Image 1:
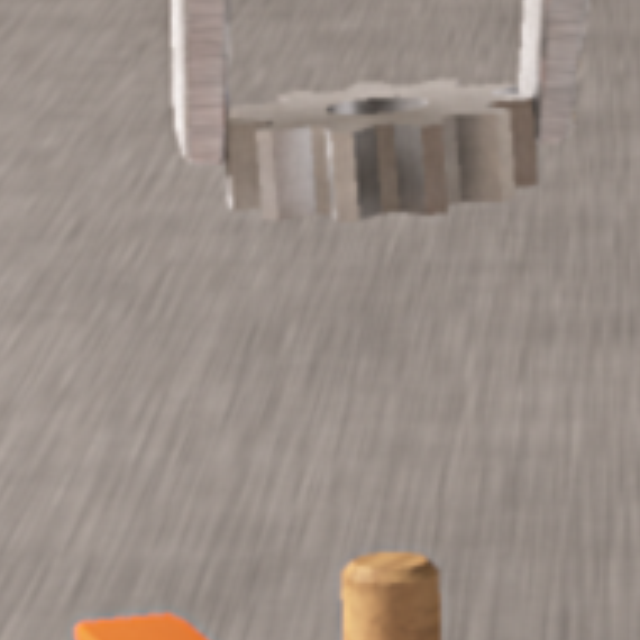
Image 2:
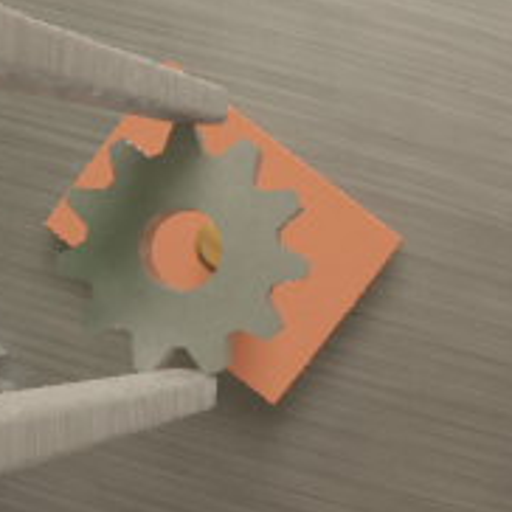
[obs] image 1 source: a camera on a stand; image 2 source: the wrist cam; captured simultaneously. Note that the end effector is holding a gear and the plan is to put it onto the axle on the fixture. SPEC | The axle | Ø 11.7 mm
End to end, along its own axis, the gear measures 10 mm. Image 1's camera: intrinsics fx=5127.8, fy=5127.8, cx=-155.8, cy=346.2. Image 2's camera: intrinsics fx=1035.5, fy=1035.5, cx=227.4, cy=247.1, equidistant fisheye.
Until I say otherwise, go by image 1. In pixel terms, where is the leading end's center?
(382, 192)
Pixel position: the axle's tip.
(390, 560)
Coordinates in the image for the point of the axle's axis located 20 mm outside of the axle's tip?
(384, 397)
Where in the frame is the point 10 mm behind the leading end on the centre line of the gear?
(376, 108)
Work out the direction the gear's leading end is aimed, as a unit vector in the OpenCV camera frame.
[0.09, 0.98, 0.20]
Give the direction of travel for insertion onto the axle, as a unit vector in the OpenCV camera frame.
[0.05, 0.98, 0.18]
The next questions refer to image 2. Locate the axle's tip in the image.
(223, 245)
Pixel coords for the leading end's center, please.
(190, 250)
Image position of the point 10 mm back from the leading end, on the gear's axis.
(180, 248)
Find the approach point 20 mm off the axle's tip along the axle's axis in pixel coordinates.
(212, 246)
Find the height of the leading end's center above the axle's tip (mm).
44.8
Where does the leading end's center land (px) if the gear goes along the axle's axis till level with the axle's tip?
(220, 248)
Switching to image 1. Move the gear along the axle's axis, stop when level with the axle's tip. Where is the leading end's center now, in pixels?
(395, 561)
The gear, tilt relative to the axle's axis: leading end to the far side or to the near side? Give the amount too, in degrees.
1° to the far side
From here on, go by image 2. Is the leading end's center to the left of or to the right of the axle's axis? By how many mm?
0.7 mm left
